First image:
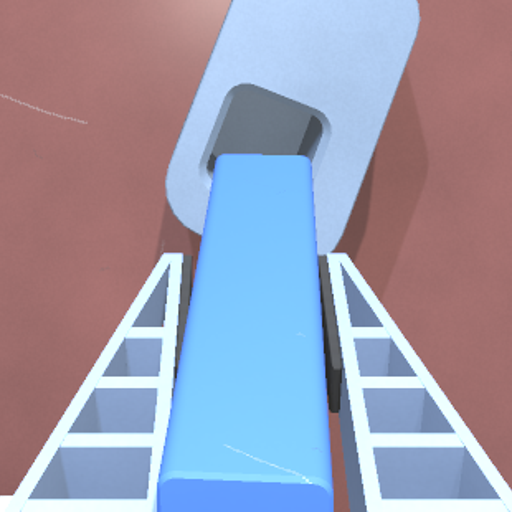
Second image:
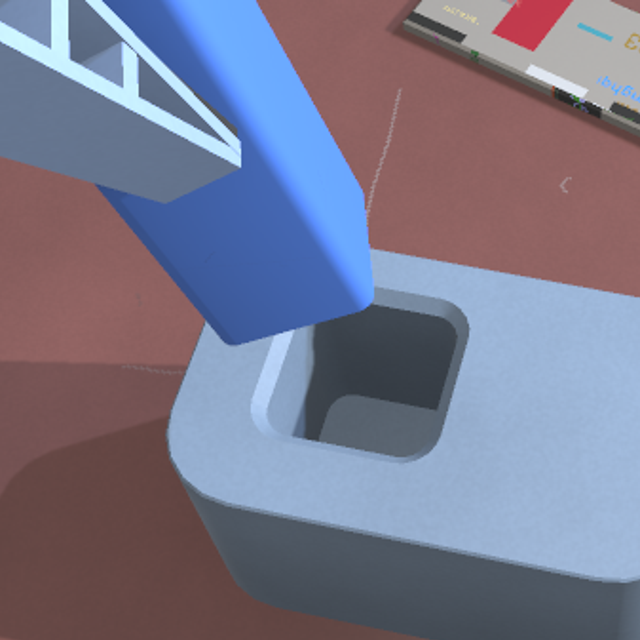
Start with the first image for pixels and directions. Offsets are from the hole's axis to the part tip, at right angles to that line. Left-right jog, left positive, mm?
-1 mm

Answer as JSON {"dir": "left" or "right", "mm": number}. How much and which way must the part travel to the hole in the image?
{"dir": "right", "mm": 1}

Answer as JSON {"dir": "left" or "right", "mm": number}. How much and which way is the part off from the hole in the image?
{"dir": "left", "mm": 1}

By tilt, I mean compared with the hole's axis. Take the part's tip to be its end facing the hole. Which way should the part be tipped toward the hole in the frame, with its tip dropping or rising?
dropping

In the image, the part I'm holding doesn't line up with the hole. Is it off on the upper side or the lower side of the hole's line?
lower

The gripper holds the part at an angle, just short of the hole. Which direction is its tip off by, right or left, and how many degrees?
Right, 4 degrees

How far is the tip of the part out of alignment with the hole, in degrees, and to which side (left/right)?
4 degrees, right

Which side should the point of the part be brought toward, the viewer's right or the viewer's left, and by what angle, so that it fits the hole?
The viewer's left, 4°

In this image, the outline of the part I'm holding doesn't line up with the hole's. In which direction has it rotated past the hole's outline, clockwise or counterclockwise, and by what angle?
Counterclockwise, 21°.

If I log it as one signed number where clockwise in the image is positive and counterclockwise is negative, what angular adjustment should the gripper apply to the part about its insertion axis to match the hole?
21°
